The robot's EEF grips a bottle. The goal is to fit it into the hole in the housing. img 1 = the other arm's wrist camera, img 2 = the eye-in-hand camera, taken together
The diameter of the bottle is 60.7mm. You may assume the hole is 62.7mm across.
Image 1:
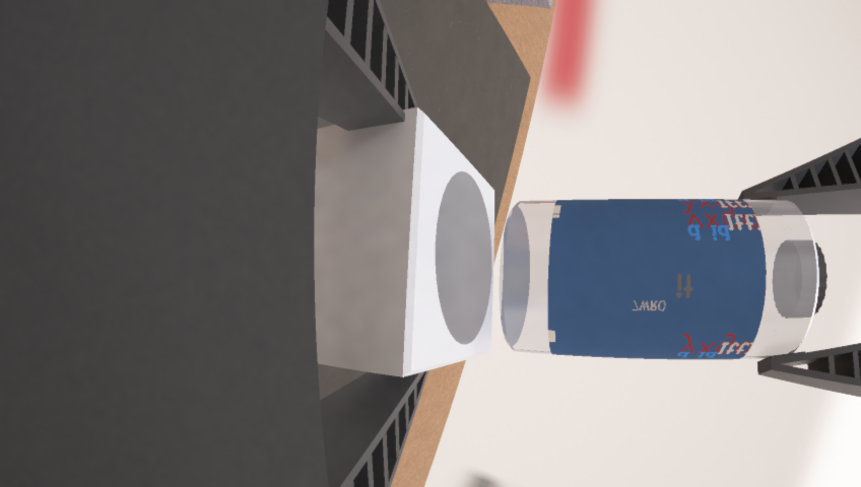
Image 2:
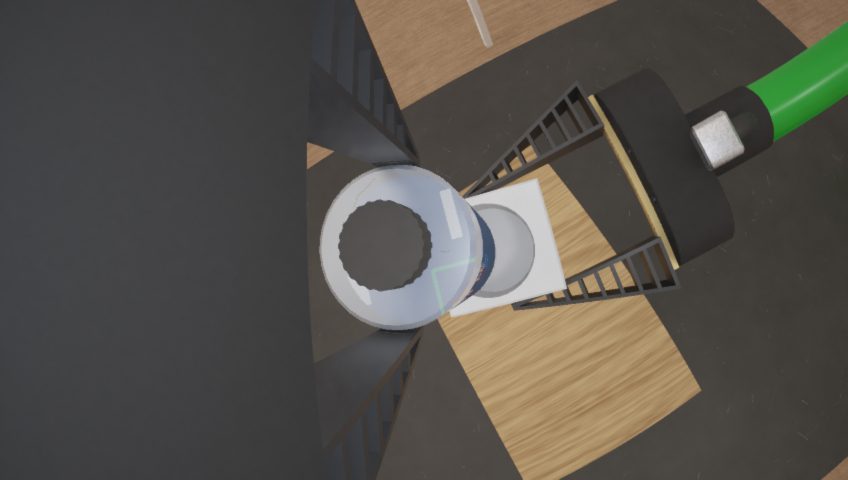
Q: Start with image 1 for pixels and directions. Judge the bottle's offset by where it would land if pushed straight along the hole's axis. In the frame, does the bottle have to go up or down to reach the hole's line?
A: It has to go up in the frame.

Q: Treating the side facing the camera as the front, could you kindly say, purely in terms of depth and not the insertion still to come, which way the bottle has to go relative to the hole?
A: Toward the front

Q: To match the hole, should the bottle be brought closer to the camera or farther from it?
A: Closer

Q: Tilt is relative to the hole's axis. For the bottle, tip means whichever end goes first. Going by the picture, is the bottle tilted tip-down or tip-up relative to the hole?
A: tip-up

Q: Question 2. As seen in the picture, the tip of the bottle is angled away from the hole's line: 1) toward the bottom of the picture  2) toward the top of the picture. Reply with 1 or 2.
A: 2
